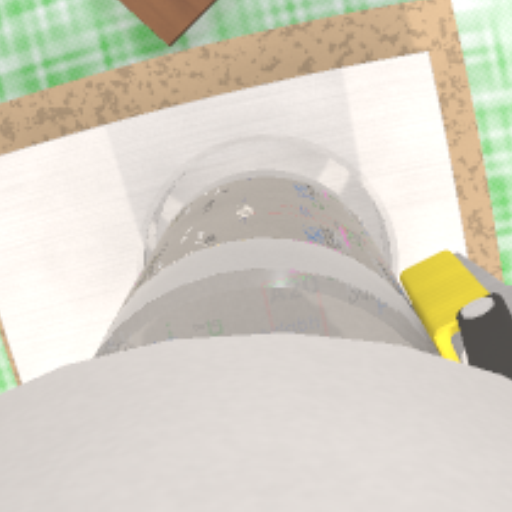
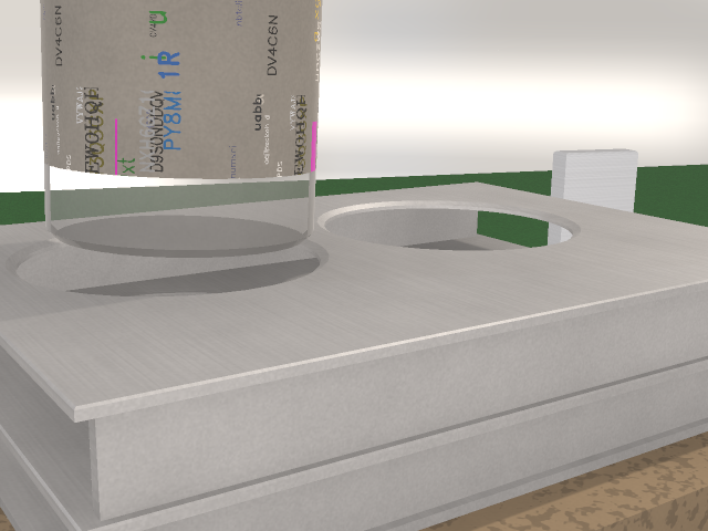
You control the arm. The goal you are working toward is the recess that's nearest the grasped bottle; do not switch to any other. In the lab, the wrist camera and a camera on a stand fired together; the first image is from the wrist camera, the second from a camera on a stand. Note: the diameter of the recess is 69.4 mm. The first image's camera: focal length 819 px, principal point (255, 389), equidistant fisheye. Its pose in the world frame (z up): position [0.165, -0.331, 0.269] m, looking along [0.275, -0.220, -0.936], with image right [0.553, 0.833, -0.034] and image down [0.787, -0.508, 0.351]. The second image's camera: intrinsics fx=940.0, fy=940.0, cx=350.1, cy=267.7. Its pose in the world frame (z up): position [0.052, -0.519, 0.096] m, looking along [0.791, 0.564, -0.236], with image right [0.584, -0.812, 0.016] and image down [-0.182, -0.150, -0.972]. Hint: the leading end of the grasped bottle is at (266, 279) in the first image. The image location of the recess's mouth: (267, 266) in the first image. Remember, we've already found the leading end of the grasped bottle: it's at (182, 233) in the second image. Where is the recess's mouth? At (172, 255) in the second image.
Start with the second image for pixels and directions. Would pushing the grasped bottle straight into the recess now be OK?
Yes. It's lined up and straight, so push it straight in.
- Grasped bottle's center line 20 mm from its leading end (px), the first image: (266, 300)
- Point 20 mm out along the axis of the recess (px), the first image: (265, 282)
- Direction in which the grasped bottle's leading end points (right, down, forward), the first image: [0.01, -0.39, 0.92]
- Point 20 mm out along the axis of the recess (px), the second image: (169, 169)
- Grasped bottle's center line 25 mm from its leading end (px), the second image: (183, 125)
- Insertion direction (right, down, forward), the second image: [-0.02, 0.97, 0.24]
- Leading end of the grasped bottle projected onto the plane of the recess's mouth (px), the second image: (183, 254)
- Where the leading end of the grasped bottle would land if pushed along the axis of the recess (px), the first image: (266, 275)
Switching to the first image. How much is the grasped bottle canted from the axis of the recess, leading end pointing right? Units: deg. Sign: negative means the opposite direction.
-1.3
